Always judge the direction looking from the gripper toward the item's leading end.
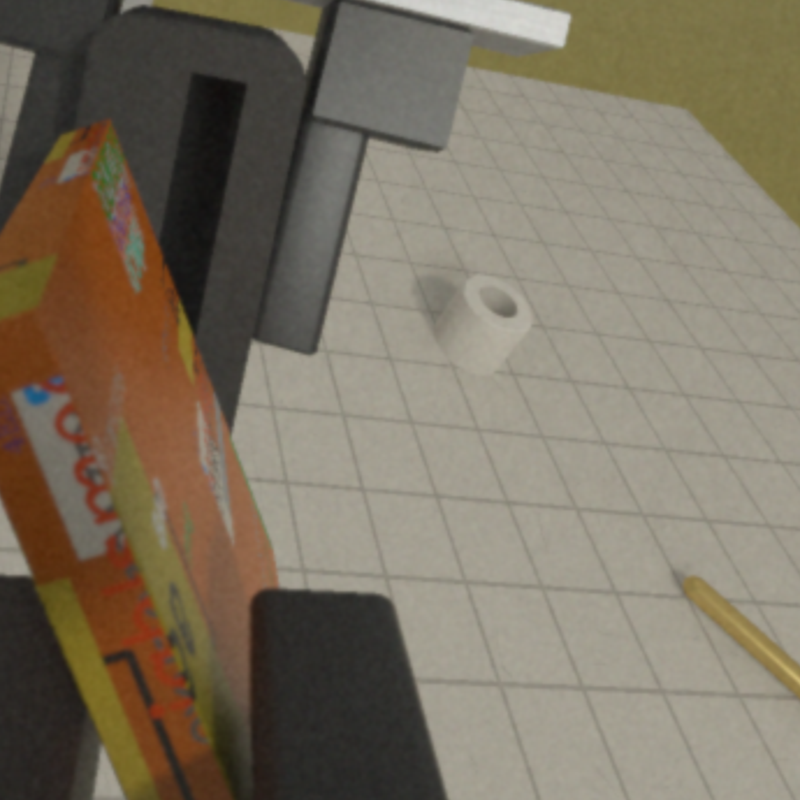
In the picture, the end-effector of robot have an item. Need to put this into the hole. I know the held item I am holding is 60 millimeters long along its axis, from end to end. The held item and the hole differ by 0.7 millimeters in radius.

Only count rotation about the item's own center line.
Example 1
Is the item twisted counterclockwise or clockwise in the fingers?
Counterclockwise
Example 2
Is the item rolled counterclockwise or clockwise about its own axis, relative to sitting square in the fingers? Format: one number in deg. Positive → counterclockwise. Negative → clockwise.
20
